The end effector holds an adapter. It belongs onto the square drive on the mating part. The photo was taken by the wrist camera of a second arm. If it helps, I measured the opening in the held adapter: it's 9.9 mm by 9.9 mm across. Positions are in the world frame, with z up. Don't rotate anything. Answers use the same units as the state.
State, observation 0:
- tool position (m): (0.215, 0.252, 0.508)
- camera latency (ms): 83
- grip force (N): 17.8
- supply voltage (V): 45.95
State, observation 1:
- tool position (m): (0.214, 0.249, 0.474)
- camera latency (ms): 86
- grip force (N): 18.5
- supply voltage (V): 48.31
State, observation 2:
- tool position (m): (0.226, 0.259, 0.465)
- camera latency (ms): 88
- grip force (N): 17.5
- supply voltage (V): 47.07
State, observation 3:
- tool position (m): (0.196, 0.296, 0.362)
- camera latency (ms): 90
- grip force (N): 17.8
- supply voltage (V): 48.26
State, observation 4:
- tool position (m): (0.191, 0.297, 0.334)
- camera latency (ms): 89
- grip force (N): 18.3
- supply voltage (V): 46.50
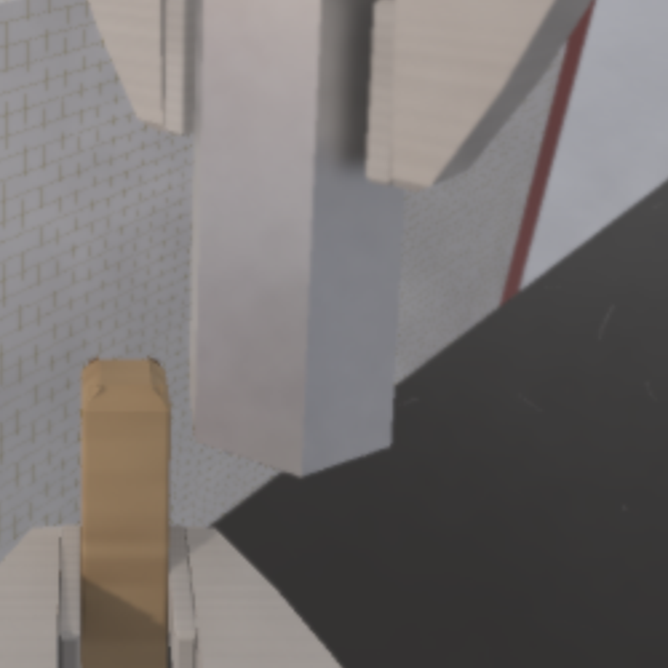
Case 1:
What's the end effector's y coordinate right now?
0.297 m
